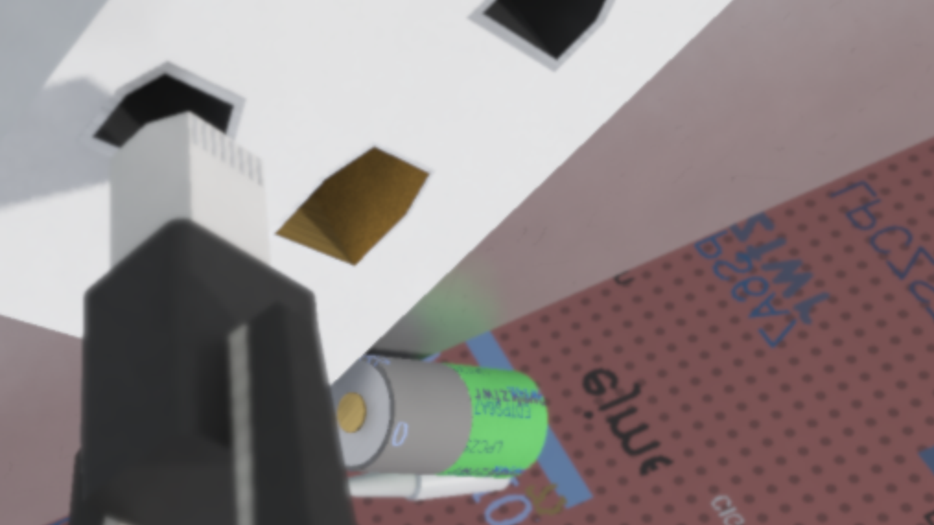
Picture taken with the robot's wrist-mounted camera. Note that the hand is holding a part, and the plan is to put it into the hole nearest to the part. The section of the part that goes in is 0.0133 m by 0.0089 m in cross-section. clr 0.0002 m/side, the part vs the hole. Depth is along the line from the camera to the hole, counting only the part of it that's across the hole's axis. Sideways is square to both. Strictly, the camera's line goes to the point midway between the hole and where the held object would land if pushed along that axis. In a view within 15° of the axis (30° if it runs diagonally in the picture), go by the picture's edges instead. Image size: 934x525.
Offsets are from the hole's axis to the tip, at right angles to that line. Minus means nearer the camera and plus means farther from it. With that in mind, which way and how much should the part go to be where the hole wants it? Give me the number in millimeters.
+1.7 mm

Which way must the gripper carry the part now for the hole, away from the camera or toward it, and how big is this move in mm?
Away from the camera, 1.7 mm.

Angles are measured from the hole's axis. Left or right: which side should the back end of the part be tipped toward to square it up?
Right
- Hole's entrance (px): [170, 123]
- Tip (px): [194, 161]
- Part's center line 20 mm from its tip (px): [200, 326]
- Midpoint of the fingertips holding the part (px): [189, 383]
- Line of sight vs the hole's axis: 46°
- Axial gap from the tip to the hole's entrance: 7.4 mm
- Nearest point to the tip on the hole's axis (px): [197, 174]
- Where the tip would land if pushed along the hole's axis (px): [168, 110]
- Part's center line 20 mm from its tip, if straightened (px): [273, 314]
